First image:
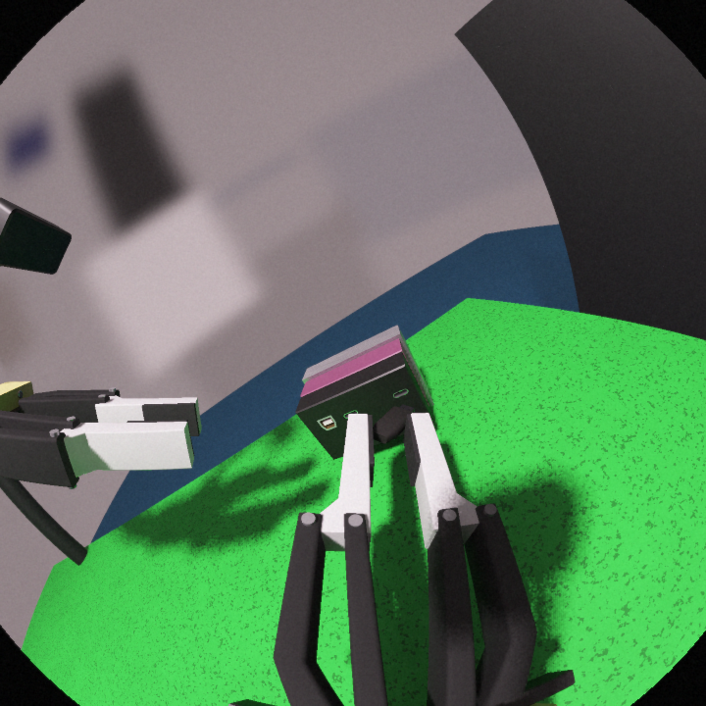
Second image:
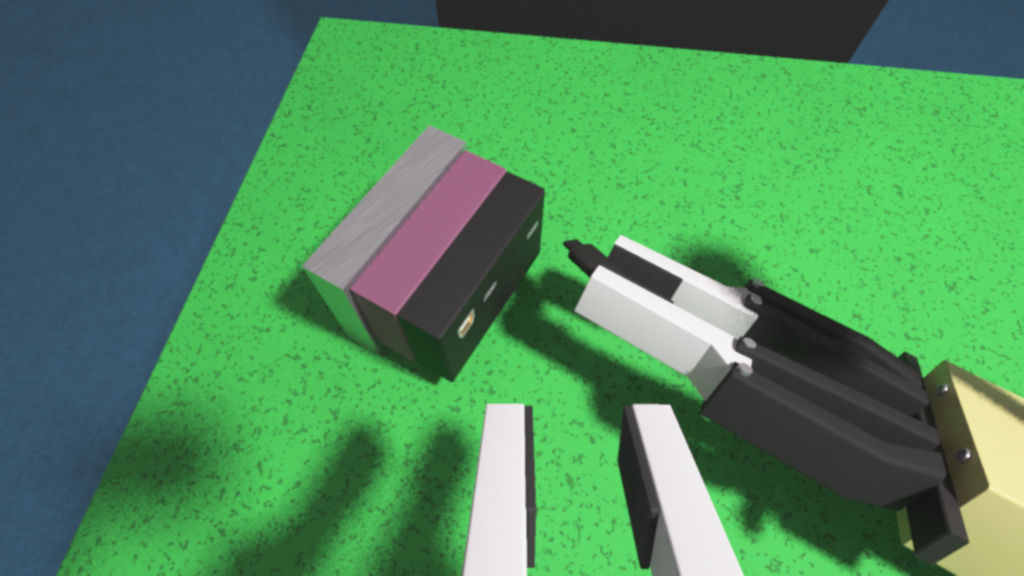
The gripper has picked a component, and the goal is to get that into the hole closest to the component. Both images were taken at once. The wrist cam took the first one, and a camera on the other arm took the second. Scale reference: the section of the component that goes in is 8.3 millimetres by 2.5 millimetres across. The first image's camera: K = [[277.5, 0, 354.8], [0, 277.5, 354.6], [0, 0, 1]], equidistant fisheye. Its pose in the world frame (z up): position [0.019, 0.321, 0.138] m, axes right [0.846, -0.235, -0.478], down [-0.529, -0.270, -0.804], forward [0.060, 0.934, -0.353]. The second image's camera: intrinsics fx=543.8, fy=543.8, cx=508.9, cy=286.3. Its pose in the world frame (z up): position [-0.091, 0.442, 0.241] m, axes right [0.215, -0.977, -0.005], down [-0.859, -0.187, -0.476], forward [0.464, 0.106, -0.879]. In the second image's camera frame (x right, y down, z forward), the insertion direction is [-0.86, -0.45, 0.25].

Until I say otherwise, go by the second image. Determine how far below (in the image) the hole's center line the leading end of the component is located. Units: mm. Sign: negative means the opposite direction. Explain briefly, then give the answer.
Tip at (570, 242), hole at (532, 230)
Gap along the axis ≈ 16.6 mm
Pushed straight in, it lands at (535, 225)
Its miss has a component of 5.8 px up in the image
Scale that way ≈ 2.36 px/mm
Offset = 5.8 / 2.36 = 2.5 mm
Final answer: -2.5
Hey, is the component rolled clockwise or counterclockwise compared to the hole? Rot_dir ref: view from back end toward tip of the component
clockwise
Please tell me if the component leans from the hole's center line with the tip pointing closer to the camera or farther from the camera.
farther
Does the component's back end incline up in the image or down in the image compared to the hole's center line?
down
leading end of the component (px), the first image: (408, 407)
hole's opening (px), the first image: (400, 393)
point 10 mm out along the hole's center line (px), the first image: (402, 403)
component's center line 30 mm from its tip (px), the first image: (380, 435)
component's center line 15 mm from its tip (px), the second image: (591, 261)
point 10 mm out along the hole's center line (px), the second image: (553, 240)
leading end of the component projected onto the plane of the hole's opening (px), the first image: (405, 391)
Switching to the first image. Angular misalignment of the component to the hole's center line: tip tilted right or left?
right
